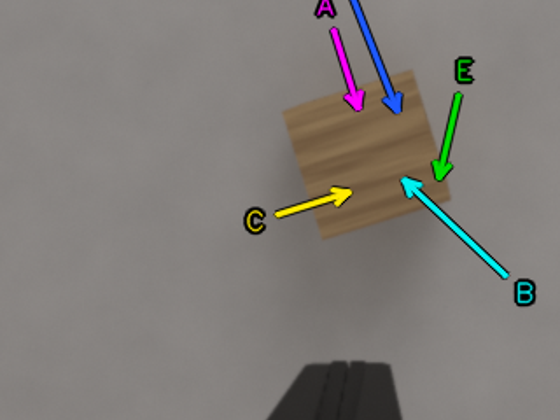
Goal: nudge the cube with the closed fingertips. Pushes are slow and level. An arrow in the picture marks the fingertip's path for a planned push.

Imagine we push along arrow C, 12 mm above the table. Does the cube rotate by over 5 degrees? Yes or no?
Yes
